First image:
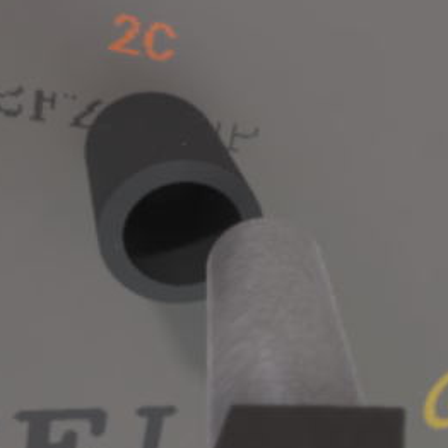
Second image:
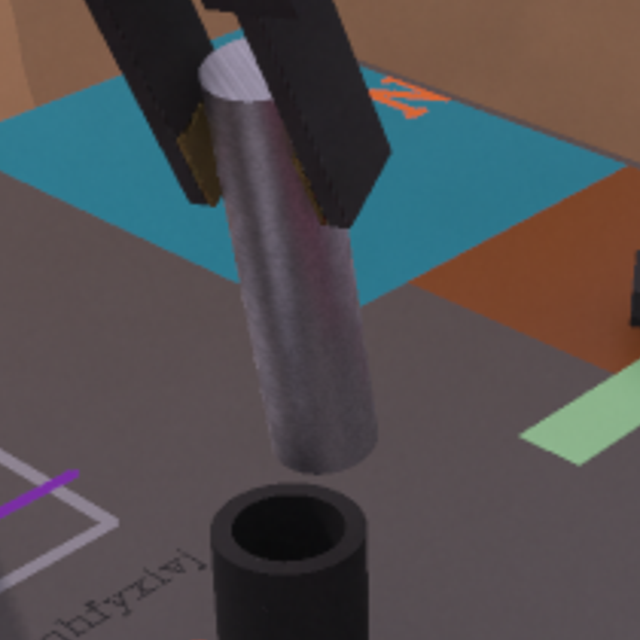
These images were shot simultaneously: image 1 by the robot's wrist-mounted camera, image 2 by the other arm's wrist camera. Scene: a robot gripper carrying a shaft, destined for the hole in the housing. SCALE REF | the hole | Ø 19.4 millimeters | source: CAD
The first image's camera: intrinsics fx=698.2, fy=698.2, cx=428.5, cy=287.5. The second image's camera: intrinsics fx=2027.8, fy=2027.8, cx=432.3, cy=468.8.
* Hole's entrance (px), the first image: [185, 235]
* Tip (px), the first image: [266, 269]
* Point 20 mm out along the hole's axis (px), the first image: [207, 295]
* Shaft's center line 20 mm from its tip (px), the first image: [276, 339]
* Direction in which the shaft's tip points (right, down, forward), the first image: [-0.26, -0.50, 0.82]
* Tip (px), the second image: [325, 438]
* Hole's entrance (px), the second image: [288, 527]
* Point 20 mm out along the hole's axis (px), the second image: [284, 428]
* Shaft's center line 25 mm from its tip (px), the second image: [305, 322]
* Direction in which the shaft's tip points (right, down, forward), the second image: [0.09, 0.73, 0.68]
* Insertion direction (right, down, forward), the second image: [0.00, 0.83, 0.56]
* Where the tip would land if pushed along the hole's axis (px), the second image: [327, 498]
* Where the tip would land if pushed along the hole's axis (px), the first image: [248, 235]

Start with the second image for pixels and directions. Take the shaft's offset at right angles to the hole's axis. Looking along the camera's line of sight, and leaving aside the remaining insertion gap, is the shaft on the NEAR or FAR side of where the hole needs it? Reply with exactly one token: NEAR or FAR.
FAR

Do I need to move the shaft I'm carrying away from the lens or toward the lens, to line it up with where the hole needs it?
I need to move it toward the lens.

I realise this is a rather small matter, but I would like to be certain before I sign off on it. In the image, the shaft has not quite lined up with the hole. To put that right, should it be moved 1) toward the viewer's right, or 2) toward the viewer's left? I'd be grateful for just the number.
2

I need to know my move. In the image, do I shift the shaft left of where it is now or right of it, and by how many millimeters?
Left of it, 6.7 mm

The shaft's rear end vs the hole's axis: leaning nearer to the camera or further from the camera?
Nearer

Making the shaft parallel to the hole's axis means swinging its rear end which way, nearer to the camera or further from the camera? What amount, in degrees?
8° further

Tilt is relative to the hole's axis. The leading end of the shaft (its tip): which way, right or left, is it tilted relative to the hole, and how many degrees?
Right, 6°

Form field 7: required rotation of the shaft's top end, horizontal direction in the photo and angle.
Right, 6°

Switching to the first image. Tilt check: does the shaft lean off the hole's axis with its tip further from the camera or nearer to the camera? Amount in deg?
4° further

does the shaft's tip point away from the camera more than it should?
yes
